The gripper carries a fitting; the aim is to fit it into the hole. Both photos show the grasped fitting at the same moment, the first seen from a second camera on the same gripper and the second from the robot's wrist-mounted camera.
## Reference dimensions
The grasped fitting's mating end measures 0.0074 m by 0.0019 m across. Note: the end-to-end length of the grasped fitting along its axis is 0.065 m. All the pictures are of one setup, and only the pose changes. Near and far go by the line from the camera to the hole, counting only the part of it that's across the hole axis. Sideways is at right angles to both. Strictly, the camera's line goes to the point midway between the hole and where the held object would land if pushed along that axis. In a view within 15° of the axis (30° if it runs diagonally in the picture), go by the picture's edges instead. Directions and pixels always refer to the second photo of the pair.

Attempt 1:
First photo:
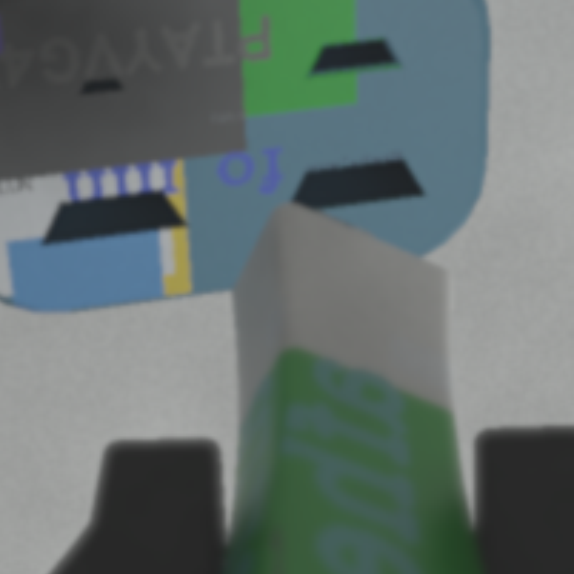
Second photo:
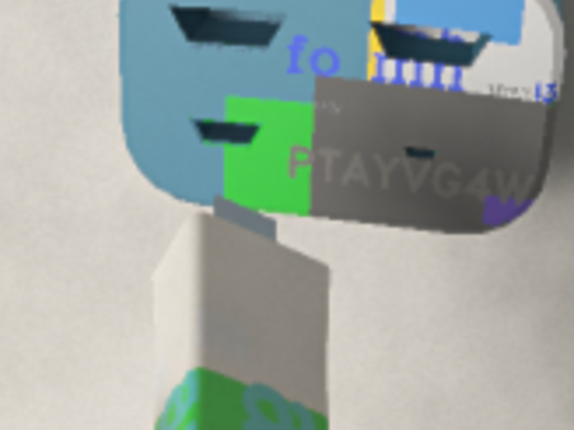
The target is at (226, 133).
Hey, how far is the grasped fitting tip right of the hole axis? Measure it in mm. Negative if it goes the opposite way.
6.1

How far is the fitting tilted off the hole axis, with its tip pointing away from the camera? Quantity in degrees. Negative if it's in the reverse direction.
-1

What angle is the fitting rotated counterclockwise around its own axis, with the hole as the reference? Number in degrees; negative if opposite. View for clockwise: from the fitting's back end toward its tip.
-27

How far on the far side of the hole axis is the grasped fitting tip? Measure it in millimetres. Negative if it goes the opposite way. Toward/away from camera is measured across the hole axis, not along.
-5.5

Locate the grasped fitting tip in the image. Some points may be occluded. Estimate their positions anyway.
(241, 213)

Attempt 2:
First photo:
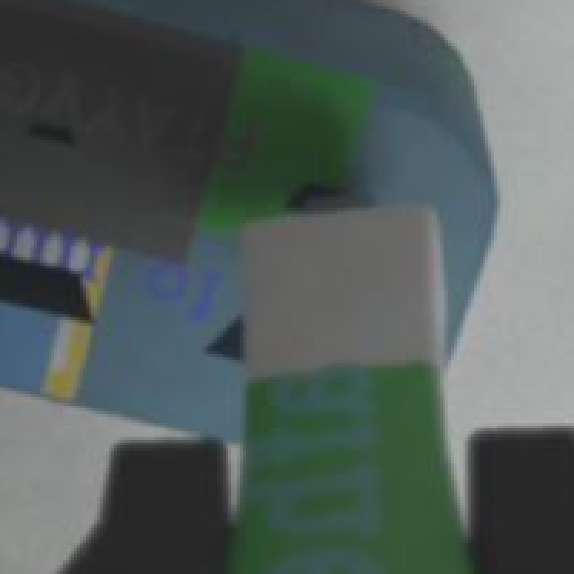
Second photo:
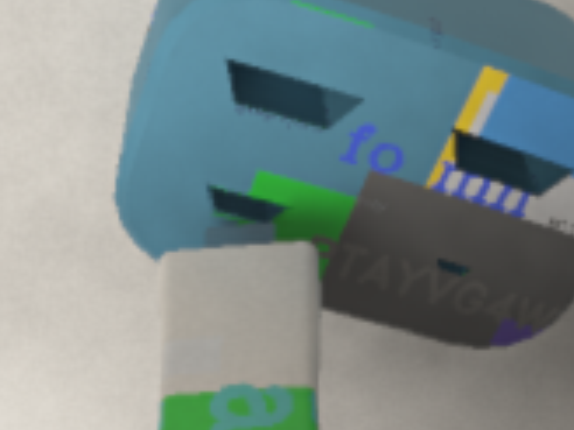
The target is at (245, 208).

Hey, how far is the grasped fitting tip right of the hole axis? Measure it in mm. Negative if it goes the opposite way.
-0.5

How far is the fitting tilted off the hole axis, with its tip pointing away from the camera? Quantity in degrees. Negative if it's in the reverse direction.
3

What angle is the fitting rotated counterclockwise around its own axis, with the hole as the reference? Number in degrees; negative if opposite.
23

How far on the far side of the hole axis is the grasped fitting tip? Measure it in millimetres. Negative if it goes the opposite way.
1.3

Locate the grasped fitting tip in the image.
(240, 231)

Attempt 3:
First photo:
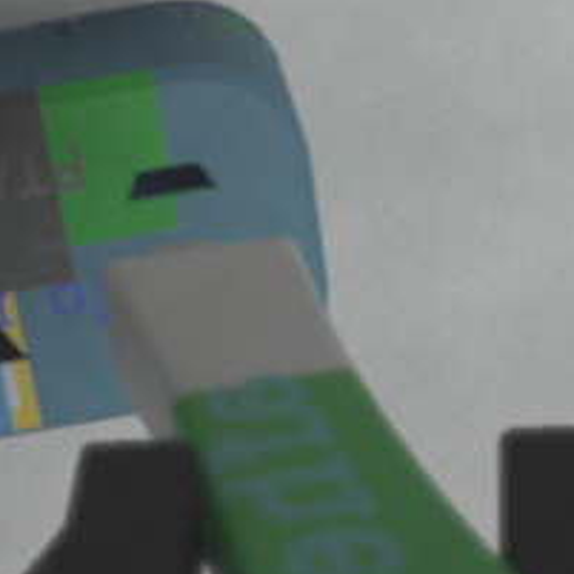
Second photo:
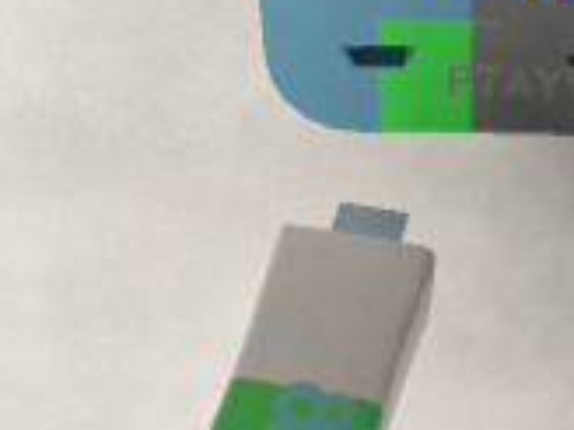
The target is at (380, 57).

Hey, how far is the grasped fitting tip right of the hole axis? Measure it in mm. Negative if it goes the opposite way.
0.6

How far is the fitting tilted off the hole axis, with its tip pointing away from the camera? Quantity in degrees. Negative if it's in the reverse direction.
-1

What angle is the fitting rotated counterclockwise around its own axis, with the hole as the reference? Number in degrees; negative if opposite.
-5

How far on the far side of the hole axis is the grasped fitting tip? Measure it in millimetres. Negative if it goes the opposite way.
4.7

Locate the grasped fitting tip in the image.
(374, 214)

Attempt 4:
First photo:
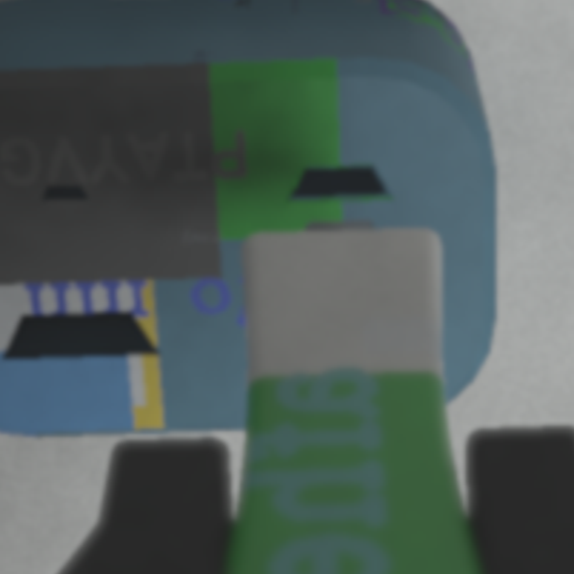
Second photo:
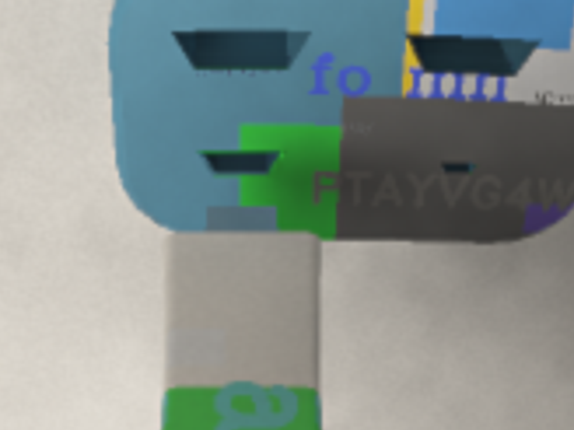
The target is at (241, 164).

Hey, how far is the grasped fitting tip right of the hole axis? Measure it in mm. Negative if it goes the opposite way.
0.0

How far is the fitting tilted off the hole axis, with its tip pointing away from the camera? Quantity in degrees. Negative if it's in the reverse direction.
0

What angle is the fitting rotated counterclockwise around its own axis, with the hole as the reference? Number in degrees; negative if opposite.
0

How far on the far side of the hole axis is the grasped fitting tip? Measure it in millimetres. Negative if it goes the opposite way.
0.0

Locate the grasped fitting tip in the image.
(241, 213)
